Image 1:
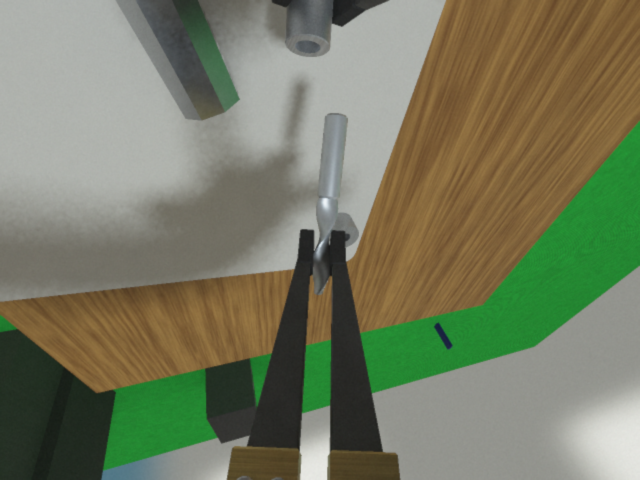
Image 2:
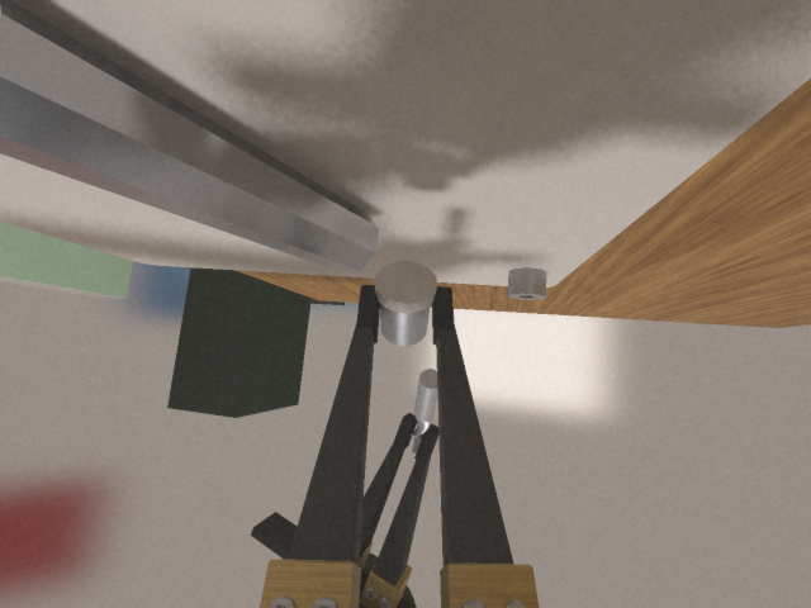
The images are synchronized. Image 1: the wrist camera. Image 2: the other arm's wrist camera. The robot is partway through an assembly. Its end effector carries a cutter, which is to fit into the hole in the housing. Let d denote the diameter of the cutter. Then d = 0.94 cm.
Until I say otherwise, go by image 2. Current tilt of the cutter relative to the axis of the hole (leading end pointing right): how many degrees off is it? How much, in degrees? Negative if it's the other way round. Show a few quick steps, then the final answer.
Leading end at [430, 377]
50 mm back along its center line: [420, 428]
If it were straight, that would be at [423, 431]
The difference has a component of 2.5 px left
At about 1.98 px/mm, that's 2.5 / 1.98 = 1.3 mm
Its back end leans asin(1.3 / 50) = 1° that way, so its leading end points right
Answer: 1
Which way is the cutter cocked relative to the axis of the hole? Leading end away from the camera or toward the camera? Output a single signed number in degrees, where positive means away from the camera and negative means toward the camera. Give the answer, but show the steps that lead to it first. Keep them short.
Leading end at [430, 377]
50 mm back along its center line: [420, 428]
If it were straight, that would be at [423, 431]
The difference has a component of 2.9 px away from the camera
At about 1.88 px/mm, that's 2.9 / 1.88 = 1.5 mm
Its back end leans asin(1.5 / 50) = 2° that way, so its leading end points toward the camera
Answer: -2
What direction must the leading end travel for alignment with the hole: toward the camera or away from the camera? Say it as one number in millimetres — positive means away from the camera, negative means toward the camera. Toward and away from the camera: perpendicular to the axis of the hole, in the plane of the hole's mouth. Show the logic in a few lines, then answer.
Image 2: leading end at [430, 377], hole at [404, 327]
Image 1: leading end at [336, 115], hole at [307, 47]
Let g be the gap along the axis, d the offset away from image 2's camera, and s the offset to the right in image 2
s ≈ 12.2 mm
In image 2 it looks 19.8 mm out along the axis: 0.64 g - 0.77 d + 0.05 s = 19.8
In image 1 it looks 22.0 mm out along the axis: 0.91 g + 0.39 d + 0.13 s = 22.0
Solving: g = 24.4 mm, d = -4.6 mm
Answer: 4.6
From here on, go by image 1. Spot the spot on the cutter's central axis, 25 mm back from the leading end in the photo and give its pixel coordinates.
[330, 178]
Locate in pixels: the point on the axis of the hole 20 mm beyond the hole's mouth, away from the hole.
[304, 101]
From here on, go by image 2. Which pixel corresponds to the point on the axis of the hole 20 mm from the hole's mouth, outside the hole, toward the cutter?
[402, 358]
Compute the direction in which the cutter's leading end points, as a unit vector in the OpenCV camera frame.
[0.05, -0.66, -0.75]
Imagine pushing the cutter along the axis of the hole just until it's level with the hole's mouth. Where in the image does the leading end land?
[436, 340]
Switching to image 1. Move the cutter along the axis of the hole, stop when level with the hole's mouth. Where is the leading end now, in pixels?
[341, 49]
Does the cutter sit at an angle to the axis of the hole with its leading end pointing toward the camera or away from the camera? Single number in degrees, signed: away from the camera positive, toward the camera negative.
-1
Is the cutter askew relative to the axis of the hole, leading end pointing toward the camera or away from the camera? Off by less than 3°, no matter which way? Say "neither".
neither
